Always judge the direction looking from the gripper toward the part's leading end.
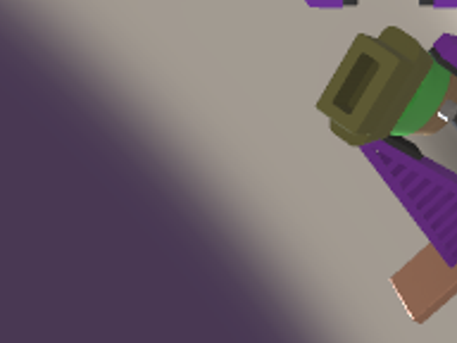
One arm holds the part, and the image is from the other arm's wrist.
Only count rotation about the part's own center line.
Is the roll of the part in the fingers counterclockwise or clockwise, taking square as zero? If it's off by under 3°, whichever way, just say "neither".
clockwise
